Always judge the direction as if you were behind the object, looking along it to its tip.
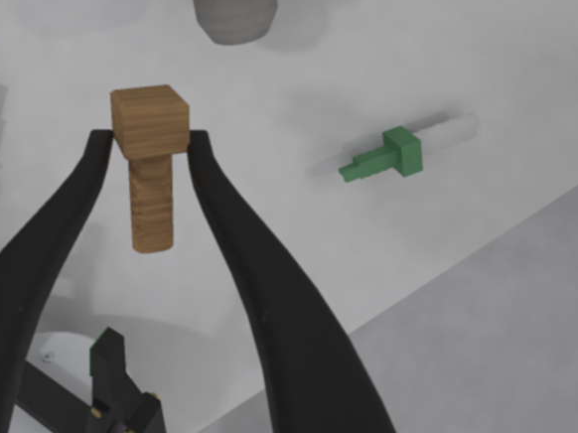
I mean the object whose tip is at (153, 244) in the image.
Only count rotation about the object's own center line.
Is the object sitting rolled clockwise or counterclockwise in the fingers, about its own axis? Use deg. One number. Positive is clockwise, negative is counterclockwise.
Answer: -15
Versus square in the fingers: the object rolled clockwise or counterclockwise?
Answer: counterclockwise
